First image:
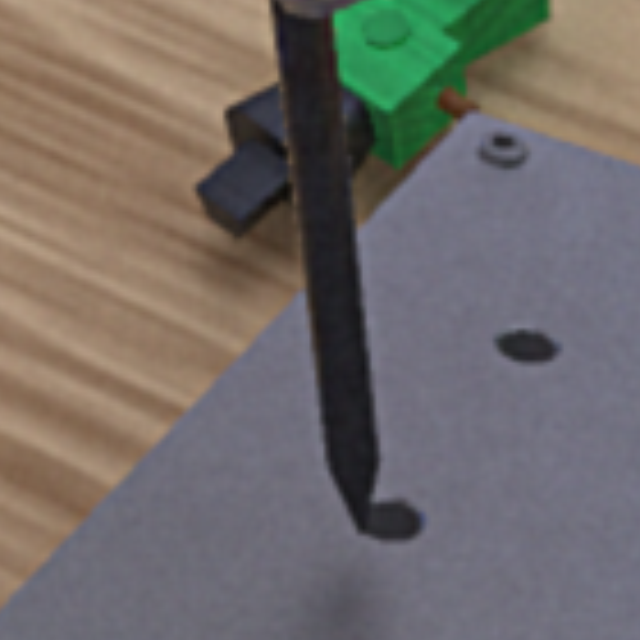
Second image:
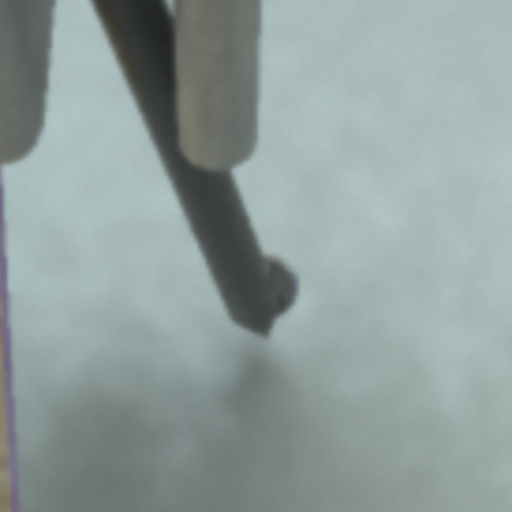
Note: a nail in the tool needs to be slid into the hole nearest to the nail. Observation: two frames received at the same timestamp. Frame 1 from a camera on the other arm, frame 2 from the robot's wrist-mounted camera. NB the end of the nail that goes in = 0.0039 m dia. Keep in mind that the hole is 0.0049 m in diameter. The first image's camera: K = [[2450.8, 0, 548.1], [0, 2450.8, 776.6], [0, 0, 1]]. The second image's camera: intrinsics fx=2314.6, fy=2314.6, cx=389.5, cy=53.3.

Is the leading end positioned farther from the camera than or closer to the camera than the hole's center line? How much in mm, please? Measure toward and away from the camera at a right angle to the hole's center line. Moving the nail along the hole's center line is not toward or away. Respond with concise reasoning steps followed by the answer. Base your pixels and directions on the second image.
The second image: leading end at [266, 334], hole at [263, 286]
The first image: leading end at [361, 531], hole at [390, 518]
Let g be the gap along the axis, d the offset away from the second image's camera, and s the offset to the right in the second image
s ≈ 0.7 mm
In the second image it looks -3.4 mm out along the axis: 0.38 g + 0.93 d = -3.4
In the first image it looks -1.1 mm out along the axis: 0.78 g + 0.51 d - 0.36 s = -1.1
Solving: g = 1.8 mm, d = -4.4 mm
Answer: closer, 4.4 mm
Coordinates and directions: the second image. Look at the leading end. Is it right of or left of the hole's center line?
right
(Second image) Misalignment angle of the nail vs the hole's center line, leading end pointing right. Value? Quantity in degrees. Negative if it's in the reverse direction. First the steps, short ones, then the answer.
Leading end at [266, 334]
30 mm back along its center line: [192, 155]
If it were straight, that would be at [290, 162]
The difference has a component of 98.4 px left
At about 16.09 px/mm, that's 98.4 / 16.09 = 6.1 mm
Its tail end leans asin(6.1 / 30) = 12° that way, so its leading end points right
Answer: 12
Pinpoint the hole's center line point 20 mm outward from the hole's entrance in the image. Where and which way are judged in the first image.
[412, 288]
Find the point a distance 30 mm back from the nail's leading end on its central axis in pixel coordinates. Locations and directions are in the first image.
[315, 135]
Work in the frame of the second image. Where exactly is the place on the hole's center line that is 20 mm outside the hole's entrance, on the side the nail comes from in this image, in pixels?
[277, 175]
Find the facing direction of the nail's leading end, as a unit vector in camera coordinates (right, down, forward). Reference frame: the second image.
[0.11, 0.48, 0.87]
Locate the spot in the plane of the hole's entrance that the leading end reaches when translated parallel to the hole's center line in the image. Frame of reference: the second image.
[264, 342]
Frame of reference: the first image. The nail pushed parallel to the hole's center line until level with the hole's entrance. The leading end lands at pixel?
[359, 550]
